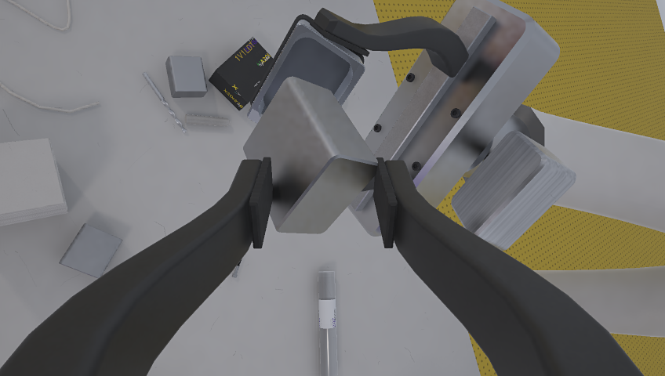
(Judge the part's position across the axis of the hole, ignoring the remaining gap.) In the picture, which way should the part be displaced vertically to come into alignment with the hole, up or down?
Up

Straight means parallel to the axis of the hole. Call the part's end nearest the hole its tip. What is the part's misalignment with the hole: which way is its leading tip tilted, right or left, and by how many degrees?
Left, 22 degrees

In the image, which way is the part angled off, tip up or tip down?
Tip up

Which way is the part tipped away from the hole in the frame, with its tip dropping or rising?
rising

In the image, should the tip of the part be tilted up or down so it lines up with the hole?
down

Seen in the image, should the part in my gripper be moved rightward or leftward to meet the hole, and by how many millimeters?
Rightward, 4.7 mm

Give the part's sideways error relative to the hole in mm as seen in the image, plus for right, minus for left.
-4.7 mm
